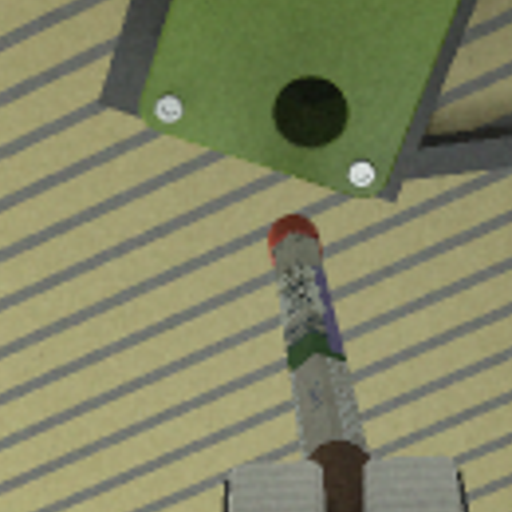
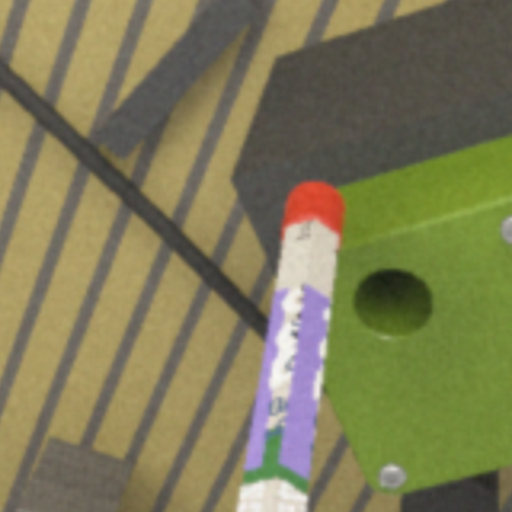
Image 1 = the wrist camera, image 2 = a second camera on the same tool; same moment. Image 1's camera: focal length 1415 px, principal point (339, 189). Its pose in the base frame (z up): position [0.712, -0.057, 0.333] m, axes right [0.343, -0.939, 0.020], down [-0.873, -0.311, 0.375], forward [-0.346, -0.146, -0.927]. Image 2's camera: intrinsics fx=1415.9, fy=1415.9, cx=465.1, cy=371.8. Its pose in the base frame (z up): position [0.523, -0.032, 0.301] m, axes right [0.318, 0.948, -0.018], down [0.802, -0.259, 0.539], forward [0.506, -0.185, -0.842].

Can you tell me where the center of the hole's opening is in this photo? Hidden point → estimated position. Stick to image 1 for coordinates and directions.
(311, 112)
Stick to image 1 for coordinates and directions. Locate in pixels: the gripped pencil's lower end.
(293, 237)
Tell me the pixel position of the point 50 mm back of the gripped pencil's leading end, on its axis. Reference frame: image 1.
(312, 335)
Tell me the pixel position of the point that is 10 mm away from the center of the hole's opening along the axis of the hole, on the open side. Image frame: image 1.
(311, 131)
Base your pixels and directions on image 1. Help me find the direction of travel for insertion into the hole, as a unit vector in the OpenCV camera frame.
[-0.02, -0.38, 0.93]
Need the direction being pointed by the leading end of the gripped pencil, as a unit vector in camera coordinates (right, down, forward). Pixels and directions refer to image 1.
[-0.09, -0.27, 0.96]
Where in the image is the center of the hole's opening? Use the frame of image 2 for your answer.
(393, 304)
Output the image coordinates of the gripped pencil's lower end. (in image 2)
(316, 203)
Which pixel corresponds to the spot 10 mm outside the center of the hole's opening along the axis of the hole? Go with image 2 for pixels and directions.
(389, 334)
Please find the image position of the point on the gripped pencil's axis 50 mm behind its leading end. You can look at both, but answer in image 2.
(286, 407)
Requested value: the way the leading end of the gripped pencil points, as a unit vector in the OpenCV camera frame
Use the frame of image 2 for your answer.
[0.00, -0.65, 0.76]
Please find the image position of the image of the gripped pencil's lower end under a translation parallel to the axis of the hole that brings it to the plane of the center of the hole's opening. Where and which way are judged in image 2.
(318, 196)
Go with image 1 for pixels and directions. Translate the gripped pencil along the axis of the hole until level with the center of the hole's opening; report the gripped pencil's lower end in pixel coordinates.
(293, 231)
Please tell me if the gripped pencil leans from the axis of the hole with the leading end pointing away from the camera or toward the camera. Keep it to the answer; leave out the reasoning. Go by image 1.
away
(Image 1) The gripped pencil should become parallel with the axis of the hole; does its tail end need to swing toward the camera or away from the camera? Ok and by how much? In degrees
away, 7°
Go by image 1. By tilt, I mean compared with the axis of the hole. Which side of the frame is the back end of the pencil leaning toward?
Right
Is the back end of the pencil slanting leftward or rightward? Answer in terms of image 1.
It slants rightward.
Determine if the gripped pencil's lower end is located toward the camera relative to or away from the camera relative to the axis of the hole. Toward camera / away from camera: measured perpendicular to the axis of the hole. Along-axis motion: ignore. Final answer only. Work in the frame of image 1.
away
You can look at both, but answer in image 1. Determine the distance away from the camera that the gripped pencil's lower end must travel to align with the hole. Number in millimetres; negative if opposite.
-23.4
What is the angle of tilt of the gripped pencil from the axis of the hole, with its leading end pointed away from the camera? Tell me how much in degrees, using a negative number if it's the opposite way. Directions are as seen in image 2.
-7
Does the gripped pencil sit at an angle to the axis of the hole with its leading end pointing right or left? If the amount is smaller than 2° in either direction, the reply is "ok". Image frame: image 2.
left
